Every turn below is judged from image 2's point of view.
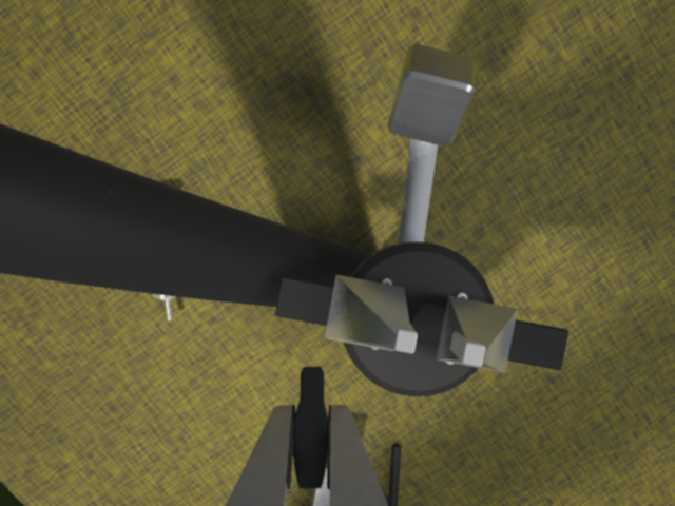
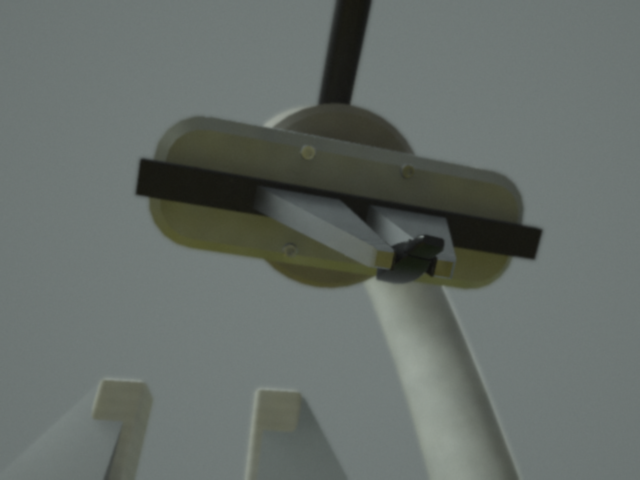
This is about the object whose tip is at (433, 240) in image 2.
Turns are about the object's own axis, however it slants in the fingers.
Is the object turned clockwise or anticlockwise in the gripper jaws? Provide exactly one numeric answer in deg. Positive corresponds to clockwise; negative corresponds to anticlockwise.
+4
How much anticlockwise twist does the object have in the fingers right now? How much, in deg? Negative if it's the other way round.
-4
